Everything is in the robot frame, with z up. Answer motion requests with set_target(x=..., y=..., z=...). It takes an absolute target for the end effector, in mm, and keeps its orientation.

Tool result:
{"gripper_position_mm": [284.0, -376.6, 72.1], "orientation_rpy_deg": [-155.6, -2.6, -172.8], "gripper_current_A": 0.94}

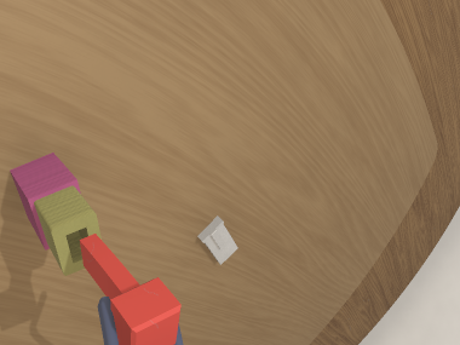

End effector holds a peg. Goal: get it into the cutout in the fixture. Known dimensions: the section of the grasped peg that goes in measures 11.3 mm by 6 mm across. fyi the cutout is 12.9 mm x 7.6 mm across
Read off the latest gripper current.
0.94 A
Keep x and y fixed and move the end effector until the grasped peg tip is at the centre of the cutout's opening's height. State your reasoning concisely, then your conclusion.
Now at [284.0, -376.6, 72.1]
Move by [0.0, 0.0, -3.3]
x: 284.0 + 0.0 = 284.0
y: -376.6 + 0.0 = -376.6
z: 72.1 - 3.3 = 68.8
Final answer: set_target(x=284.0, y=-376.6, z=68.8)
